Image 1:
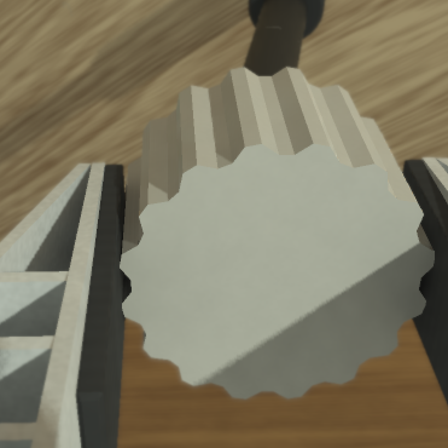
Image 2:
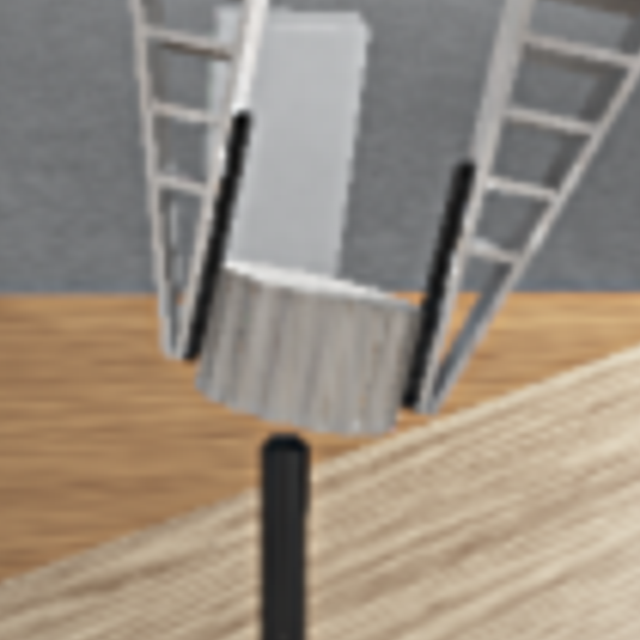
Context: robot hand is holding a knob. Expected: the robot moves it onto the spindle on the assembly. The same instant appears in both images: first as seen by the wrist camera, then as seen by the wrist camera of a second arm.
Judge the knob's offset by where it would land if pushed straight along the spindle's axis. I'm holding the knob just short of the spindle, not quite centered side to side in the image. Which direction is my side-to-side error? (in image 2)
Rightward.

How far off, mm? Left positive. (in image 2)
-1.5 mm
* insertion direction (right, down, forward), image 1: [0.18, -0.56, 0.81]
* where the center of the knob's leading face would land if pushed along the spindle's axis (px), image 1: (262, 169)
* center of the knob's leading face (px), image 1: (257, 191)

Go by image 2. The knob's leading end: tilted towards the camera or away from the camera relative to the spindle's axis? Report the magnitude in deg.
0.7 degrees towards

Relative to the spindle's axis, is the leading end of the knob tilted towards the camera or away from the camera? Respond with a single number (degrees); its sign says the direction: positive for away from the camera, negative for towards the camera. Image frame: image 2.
-0.7
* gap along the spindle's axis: 6.0 mm
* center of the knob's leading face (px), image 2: (294, 406)
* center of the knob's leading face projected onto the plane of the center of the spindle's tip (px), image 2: (294, 441)

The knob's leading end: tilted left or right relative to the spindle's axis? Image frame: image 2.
left

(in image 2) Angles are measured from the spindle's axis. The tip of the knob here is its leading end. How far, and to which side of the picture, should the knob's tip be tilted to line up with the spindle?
11.7° to the right
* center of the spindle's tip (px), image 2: (285, 436)
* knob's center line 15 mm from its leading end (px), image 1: (270, 255)
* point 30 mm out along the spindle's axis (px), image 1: (219, 274)

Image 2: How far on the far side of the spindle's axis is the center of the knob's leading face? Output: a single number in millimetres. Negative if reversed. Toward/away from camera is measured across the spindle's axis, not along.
-3.8

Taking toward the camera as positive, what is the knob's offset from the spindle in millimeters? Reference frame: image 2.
3.8 mm
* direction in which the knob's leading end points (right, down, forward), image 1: [-0.02, -0.55, 0.84]
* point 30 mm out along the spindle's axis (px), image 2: (287, 261)
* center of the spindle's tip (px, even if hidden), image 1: (251, 144)
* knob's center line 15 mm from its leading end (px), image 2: (314, 320)

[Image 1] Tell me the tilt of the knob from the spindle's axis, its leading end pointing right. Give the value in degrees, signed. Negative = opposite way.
-11.4

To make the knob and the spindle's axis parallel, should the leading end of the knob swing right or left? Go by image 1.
right
